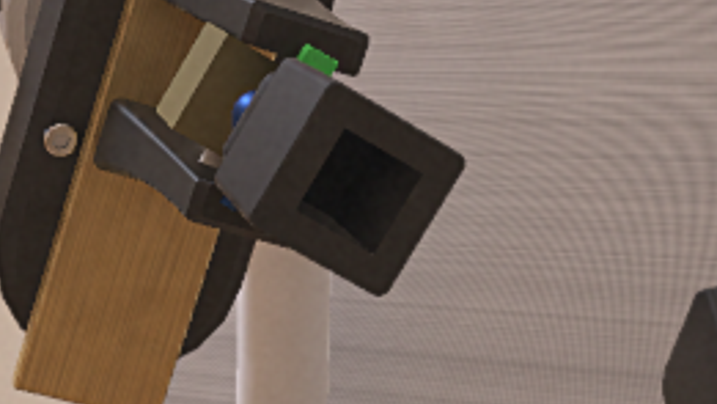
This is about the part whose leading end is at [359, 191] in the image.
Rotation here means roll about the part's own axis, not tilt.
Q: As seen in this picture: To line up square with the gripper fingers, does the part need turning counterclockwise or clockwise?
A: counterclockwise
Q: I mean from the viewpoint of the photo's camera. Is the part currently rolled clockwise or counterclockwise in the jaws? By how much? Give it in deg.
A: clockwise, 13°
